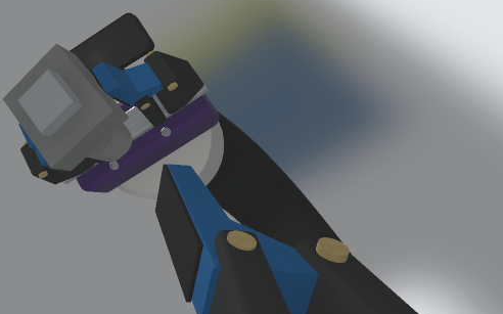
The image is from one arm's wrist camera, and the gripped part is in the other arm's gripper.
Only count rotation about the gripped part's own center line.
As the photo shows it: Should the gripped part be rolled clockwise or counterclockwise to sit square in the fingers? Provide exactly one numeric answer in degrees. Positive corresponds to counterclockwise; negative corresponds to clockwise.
-9
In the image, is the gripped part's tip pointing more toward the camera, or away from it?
Toward
